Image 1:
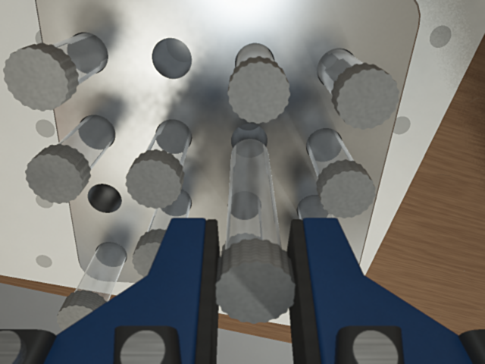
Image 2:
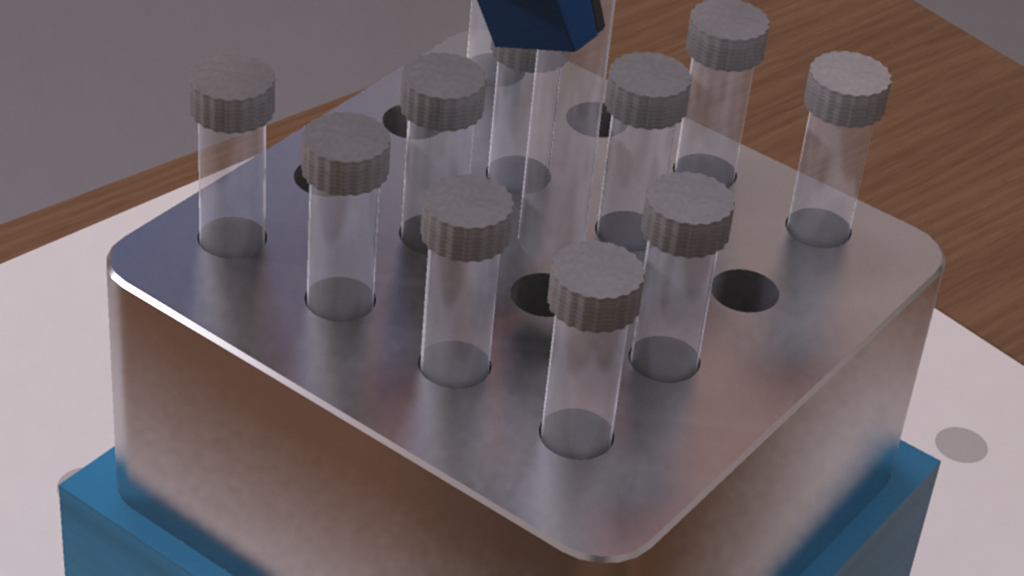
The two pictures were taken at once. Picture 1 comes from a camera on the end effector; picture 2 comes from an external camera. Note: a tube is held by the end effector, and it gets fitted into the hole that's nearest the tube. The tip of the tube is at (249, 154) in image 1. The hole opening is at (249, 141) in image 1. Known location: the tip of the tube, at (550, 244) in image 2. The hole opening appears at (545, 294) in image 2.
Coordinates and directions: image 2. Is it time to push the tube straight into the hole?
Yes. It's lined up and straight, so slide it straight in.
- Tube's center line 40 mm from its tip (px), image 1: (254, 262)
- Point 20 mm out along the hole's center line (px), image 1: (250, 176)
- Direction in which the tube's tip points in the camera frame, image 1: [0.00, -0.46, 0.89]
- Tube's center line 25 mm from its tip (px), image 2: (569, 85)
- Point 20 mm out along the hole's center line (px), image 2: (559, 173)
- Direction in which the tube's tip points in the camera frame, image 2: [-0.08, 0.78, 0.62]
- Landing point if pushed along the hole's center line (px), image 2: (545, 294)
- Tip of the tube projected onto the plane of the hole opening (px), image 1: (249, 141)
